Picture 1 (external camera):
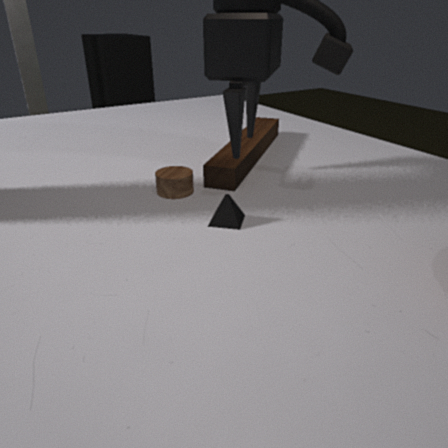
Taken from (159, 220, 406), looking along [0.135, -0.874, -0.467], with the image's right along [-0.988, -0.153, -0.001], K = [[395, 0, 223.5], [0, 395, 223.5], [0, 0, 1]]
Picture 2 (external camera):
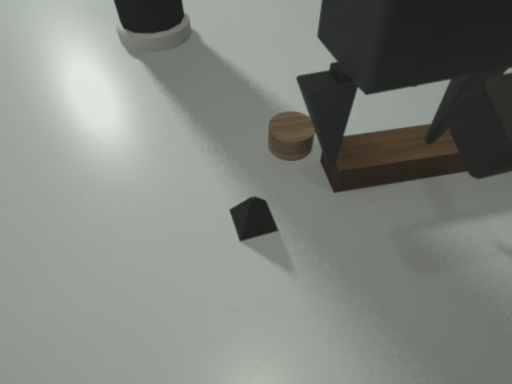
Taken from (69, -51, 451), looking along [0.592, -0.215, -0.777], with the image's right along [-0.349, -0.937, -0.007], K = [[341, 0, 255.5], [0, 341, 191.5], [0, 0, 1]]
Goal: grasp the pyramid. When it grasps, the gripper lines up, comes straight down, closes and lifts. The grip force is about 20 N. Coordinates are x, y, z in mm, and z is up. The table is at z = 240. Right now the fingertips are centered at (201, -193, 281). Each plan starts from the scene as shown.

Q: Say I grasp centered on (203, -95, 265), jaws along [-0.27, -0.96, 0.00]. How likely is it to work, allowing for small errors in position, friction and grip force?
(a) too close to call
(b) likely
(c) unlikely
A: c

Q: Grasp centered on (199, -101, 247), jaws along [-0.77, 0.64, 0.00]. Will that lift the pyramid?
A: No

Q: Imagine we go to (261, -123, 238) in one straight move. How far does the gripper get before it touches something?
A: About 37 mm

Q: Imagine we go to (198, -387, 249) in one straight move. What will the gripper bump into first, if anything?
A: The bar

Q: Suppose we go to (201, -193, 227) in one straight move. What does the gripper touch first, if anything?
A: The bar
